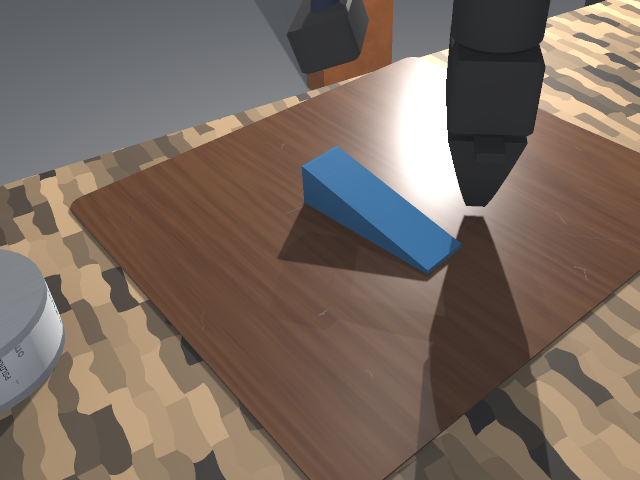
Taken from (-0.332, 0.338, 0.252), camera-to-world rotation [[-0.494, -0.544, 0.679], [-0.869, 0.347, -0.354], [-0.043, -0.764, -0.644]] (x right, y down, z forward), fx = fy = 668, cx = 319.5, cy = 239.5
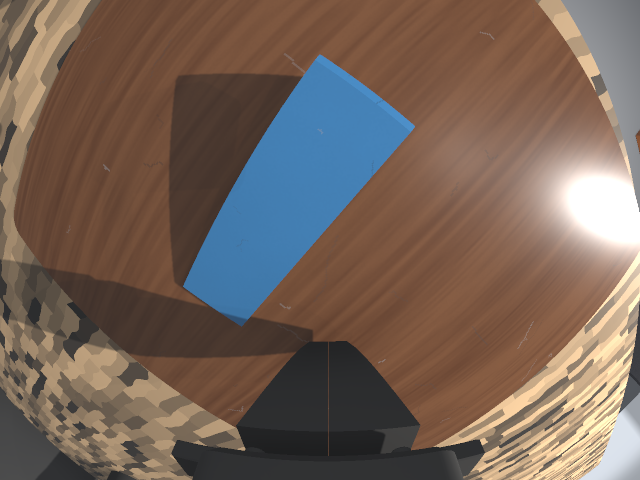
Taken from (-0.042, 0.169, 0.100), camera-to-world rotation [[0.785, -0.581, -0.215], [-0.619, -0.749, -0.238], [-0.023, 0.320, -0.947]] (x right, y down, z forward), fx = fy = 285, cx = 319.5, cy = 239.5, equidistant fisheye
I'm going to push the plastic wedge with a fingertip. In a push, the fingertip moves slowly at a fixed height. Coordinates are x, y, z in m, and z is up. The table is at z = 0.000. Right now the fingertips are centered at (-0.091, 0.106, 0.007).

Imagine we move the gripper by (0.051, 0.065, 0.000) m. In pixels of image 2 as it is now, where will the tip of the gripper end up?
(330, 141)

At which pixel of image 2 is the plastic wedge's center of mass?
(292, 188)

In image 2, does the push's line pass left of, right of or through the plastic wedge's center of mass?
Right of it

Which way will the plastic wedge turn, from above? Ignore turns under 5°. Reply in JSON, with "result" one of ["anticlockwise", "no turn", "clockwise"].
{"result": "anticlockwise"}
